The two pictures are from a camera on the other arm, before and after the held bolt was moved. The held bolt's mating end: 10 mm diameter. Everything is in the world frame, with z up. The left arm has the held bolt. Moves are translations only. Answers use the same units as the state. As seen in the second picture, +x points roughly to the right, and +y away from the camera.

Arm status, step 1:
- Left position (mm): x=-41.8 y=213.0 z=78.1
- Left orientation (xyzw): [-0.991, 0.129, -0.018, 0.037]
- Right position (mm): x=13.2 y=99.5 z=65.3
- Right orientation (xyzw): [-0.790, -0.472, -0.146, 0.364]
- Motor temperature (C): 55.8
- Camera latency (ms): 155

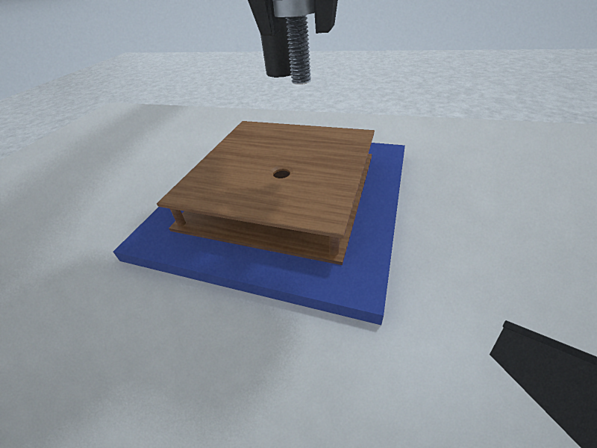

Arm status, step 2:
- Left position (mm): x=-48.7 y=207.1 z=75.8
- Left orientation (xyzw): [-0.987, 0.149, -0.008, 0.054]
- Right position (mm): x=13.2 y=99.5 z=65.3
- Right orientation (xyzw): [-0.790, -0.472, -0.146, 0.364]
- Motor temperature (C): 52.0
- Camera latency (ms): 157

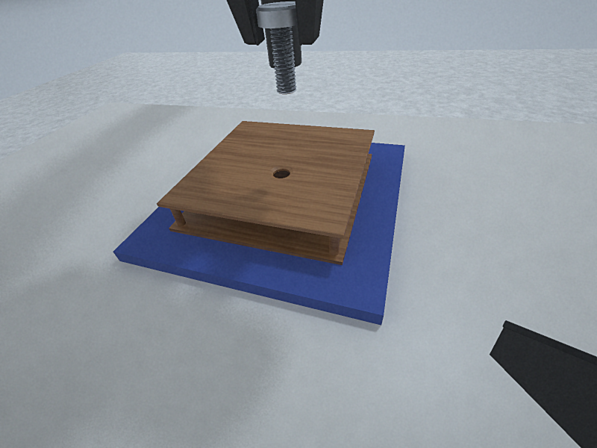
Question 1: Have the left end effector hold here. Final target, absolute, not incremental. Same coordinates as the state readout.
x=-48.7 y=207.1 z=75.8
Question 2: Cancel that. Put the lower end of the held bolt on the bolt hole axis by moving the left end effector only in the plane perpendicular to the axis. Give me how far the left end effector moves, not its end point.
x=-8.2 y=3.1 z=0.0
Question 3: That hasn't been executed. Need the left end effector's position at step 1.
x=-41.8 y=213.0 z=78.1
